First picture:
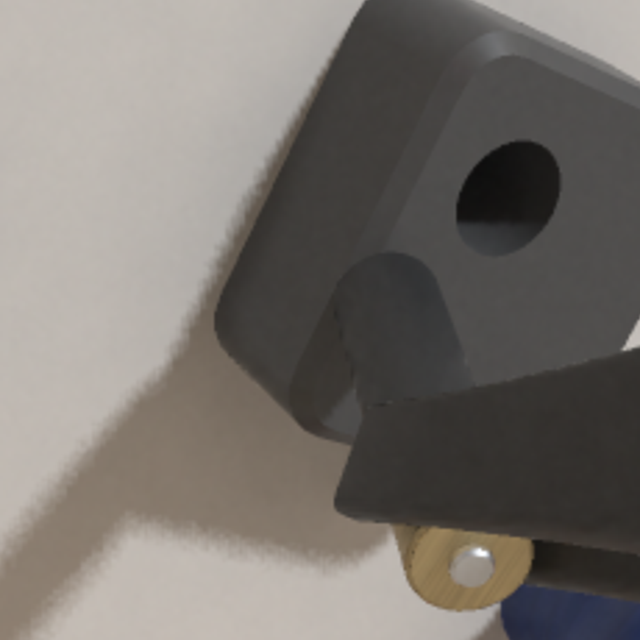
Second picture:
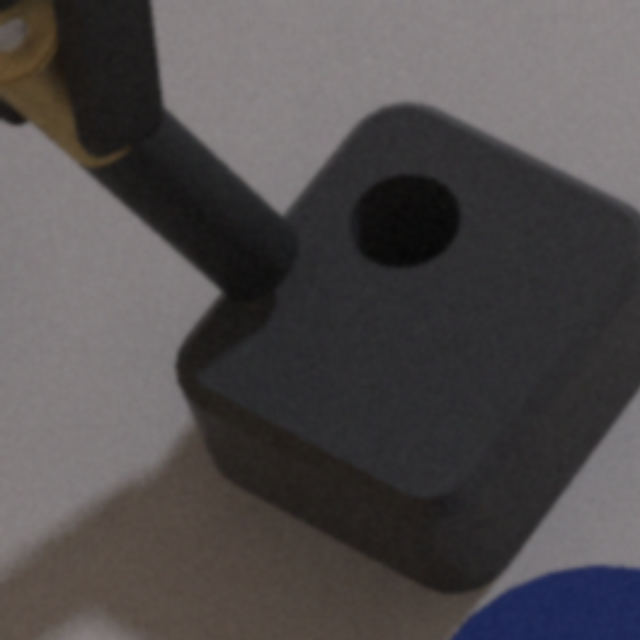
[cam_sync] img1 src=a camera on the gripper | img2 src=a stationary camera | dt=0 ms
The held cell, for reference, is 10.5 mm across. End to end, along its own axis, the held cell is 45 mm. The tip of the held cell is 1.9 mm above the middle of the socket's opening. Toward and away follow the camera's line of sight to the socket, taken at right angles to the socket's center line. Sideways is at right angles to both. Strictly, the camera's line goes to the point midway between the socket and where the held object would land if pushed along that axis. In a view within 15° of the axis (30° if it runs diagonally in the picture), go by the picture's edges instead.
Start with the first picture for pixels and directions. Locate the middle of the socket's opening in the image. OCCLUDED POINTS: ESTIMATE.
(508, 199)

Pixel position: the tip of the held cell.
(386, 298)

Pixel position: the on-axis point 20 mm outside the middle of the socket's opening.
(628, 282)

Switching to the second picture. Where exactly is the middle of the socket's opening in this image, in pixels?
(404, 221)

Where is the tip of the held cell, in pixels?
(259, 261)

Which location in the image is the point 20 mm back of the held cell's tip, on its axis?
(154, 165)

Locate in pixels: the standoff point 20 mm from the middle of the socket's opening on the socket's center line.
(372, 117)

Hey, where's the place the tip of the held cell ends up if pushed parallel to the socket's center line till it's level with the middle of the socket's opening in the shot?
(263, 270)

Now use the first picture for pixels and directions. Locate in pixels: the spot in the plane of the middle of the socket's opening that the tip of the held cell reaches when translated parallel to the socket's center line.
(376, 290)

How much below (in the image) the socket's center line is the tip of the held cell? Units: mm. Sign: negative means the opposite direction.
14.9

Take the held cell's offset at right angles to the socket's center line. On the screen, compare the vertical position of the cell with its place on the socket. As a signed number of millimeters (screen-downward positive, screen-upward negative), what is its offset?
+14.9 mm

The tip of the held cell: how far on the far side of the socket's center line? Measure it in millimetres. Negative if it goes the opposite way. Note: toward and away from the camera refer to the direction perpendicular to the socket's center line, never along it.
-6.5

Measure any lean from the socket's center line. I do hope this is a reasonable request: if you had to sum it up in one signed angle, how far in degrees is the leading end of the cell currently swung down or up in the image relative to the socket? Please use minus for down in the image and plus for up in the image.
+14°

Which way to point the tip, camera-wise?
Toward the camera.

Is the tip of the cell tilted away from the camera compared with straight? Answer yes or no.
yes
